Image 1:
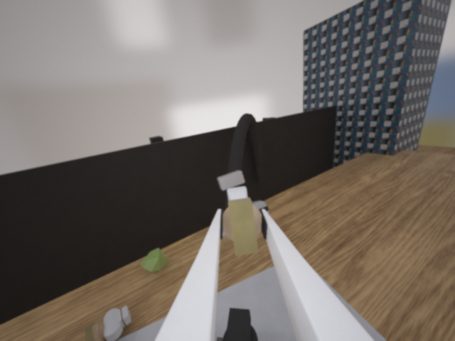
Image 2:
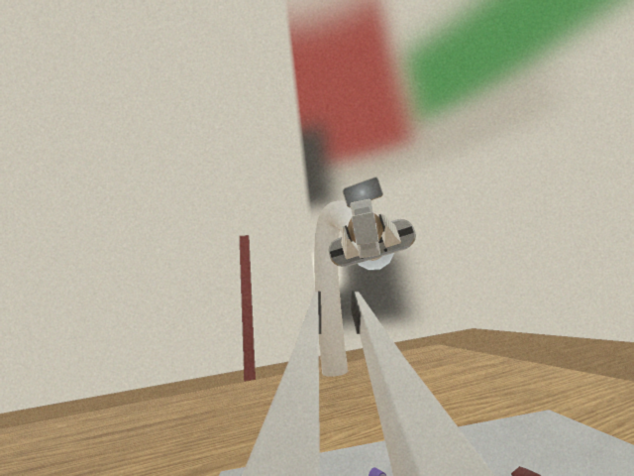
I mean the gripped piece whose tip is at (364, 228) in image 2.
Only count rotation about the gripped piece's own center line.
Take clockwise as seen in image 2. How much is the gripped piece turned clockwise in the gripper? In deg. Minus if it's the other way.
7.9
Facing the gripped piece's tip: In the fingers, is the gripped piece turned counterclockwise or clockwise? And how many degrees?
clockwise, 7.9°
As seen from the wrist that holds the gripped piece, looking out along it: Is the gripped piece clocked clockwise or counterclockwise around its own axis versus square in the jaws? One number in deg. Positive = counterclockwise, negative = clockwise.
7.9
